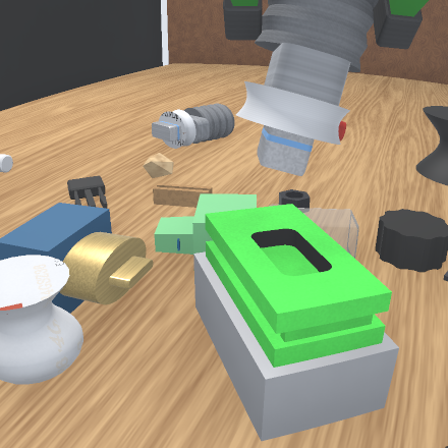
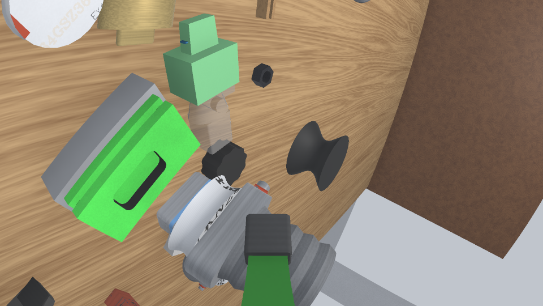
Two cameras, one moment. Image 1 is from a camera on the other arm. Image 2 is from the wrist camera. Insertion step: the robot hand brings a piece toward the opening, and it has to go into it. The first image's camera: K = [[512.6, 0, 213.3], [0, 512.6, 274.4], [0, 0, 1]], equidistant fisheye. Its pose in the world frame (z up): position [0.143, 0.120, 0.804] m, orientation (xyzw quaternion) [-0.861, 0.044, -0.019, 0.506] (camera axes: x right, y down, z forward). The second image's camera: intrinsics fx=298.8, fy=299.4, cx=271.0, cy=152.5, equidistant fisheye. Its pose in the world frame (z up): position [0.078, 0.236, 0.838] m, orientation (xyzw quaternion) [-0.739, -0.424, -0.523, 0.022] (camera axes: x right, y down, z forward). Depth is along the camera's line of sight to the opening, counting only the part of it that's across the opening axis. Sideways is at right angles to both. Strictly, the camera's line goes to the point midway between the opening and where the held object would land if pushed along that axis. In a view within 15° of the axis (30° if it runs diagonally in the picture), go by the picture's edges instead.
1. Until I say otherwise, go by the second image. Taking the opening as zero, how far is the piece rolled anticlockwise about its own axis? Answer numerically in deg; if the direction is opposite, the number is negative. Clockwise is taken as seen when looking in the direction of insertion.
-19.3
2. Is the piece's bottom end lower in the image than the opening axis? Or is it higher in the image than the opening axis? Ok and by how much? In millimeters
higher, 5.1 mm
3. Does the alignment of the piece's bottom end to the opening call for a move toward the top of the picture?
no
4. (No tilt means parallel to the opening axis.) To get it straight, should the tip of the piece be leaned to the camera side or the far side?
Lean it 16.0° to the far side.
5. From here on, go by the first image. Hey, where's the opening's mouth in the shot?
(289, 250)
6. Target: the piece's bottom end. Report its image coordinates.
(278, 164)
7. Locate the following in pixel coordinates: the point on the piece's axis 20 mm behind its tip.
(296, 97)
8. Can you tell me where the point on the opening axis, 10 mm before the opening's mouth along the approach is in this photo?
(291, 219)
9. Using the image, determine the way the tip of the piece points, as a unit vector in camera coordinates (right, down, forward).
[-0.24, 0.91, 0.35]
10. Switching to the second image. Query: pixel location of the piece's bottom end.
(177, 198)
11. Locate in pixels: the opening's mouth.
(140, 181)
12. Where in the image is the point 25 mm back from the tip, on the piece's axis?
(227, 232)
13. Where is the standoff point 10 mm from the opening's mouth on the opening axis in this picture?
(152, 192)
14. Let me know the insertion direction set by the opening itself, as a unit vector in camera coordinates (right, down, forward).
[-0.79, -0.41, 0.45]
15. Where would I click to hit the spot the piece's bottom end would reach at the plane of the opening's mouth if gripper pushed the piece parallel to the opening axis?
(144, 170)
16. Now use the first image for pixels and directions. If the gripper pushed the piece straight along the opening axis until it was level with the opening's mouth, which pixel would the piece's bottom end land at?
(274, 244)
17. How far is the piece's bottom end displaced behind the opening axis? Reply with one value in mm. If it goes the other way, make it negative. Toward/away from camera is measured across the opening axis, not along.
3.5
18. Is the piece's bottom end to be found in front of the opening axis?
no
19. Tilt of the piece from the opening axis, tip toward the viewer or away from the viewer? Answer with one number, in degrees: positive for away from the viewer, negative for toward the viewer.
-9.8
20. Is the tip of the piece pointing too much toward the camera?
Yes
